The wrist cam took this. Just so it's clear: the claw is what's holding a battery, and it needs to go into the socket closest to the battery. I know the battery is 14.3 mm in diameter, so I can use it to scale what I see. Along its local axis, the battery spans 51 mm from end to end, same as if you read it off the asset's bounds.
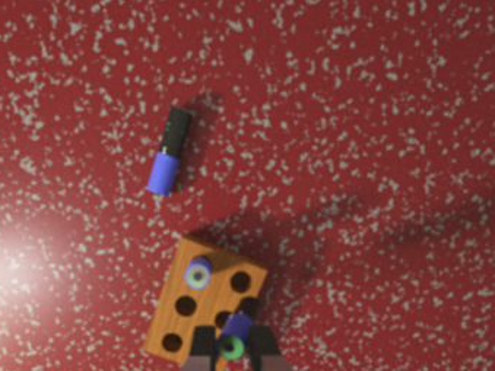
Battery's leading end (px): (249, 307)
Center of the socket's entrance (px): (241, 282)
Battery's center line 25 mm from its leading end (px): (240, 325)
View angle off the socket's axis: 12°
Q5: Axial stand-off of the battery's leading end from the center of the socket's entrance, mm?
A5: Unclear from nearly end-on: probably 20 to 44 mm. A side view would help.
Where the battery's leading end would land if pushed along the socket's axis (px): (246, 295)
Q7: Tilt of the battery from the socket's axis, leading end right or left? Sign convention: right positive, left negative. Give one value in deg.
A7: +15
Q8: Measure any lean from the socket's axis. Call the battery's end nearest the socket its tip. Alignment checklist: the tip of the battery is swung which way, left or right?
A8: right
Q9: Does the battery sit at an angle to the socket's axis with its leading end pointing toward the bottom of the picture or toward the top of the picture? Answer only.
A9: Up
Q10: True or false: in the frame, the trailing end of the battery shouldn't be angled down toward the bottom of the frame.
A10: True
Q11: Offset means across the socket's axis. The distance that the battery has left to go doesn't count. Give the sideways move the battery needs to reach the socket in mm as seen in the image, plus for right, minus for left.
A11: -3.7 mm
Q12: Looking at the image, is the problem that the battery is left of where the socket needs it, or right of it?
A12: It's right of it.
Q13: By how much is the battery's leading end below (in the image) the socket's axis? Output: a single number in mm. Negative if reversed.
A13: +8.7
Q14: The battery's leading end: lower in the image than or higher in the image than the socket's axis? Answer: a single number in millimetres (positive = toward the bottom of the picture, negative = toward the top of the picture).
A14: +8.7
